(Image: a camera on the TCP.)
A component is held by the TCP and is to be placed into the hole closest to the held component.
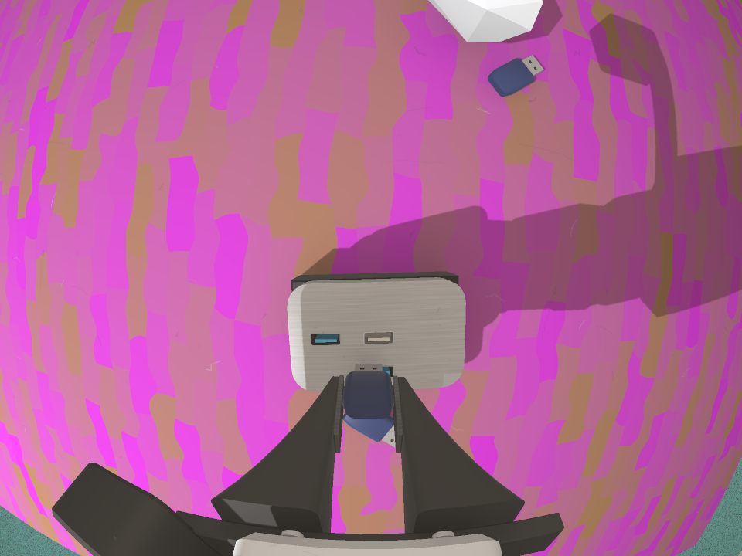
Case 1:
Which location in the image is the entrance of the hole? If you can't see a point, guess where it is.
x=379, y=372
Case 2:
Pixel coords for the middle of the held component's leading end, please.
x=368, y=368
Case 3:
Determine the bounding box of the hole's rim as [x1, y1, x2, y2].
[365, 366, 393, 377]
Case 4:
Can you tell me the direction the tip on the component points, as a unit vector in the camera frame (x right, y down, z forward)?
[0.00, -0.14, 0.99]
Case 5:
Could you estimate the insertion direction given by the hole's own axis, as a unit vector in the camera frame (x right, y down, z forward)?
[-0.02, -0.09, 1.00]
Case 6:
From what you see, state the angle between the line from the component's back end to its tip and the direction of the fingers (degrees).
16°
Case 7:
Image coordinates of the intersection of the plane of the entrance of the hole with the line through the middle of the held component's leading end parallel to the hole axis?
x=368, y=366
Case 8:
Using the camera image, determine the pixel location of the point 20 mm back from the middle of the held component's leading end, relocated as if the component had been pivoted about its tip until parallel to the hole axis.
x=369, y=385
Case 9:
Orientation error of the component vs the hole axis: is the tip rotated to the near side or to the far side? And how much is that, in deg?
Near side, 3°
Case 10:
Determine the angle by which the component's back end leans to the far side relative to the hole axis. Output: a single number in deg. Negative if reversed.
3
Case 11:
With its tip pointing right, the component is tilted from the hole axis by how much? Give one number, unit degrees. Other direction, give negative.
1
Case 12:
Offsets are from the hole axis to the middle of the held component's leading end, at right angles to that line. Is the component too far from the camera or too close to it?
Too close to the camera, by 3.0 mm.
